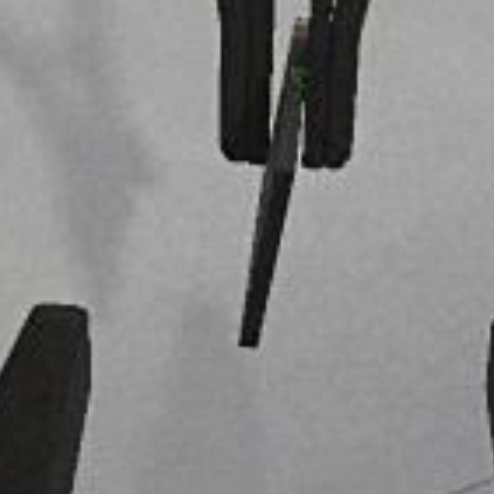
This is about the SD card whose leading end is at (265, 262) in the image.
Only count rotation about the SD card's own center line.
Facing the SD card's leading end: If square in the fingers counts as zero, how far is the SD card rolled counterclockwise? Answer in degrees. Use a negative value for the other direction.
-8
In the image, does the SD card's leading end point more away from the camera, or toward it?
toward
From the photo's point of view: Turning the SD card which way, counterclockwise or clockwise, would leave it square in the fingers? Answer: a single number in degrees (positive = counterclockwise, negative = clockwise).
8
